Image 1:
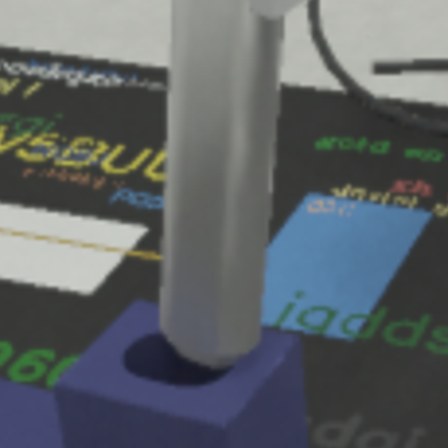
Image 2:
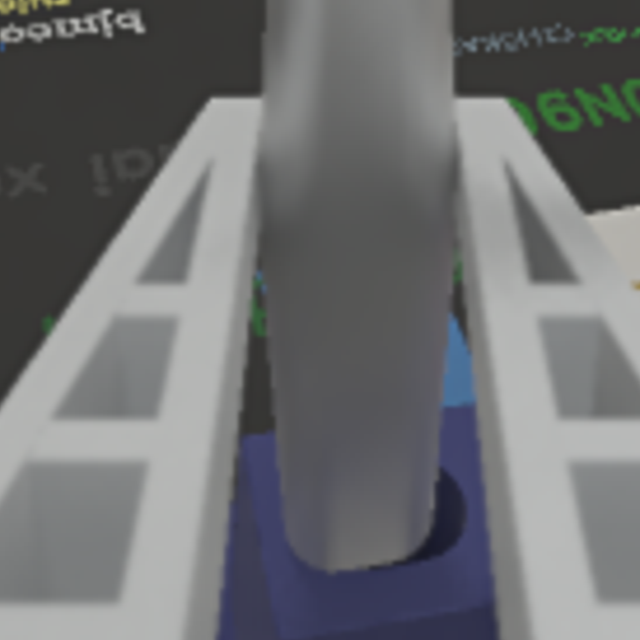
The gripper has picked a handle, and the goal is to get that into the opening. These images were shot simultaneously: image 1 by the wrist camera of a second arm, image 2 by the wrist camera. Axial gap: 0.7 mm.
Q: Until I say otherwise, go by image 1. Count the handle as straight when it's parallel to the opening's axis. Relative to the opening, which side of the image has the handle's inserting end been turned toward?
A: Left
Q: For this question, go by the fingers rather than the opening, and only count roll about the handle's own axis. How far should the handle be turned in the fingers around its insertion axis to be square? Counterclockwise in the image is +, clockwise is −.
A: -10°
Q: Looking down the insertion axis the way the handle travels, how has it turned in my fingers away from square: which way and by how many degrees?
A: Counterclockwise, 10 degrees
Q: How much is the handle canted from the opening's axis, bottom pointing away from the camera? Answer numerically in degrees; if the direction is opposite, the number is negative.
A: -1
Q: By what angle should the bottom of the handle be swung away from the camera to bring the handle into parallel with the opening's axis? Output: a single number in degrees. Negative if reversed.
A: 1
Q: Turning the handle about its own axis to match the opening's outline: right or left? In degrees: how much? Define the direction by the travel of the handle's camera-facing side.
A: right, 2°
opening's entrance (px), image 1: [178, 358]
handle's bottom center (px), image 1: [208, 352]
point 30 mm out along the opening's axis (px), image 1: [157, 187]
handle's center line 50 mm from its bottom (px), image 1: [226, 48]
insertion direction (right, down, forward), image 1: [0.02, 0.83, 0.56]
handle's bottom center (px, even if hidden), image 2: [358, 531]
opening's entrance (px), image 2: [388, 510]
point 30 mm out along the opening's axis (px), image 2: [420, 346]
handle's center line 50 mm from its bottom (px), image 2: [358, 277]
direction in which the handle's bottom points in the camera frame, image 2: [0.00, 0.69, 0.72]
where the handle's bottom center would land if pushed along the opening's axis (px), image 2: [357, 535]
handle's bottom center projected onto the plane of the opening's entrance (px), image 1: [209, 355]
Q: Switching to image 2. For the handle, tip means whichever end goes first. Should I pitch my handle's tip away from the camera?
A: No.
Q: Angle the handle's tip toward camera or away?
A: toward
